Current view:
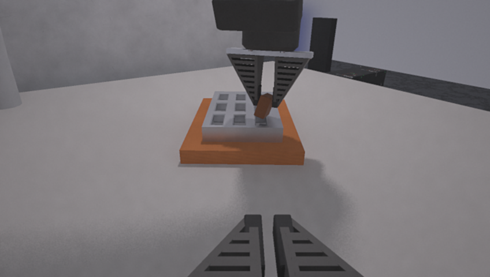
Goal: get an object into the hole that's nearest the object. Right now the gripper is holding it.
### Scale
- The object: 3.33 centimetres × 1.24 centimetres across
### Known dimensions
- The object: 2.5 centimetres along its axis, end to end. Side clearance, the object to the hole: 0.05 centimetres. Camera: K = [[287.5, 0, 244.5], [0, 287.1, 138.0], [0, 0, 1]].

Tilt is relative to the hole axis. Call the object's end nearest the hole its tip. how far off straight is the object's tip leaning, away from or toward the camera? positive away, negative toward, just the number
-7°

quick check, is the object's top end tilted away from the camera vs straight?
yes

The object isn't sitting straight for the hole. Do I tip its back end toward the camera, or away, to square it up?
Toward

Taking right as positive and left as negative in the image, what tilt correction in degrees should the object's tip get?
19°

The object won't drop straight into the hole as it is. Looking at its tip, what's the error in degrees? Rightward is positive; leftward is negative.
-19°

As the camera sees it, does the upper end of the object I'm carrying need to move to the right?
No
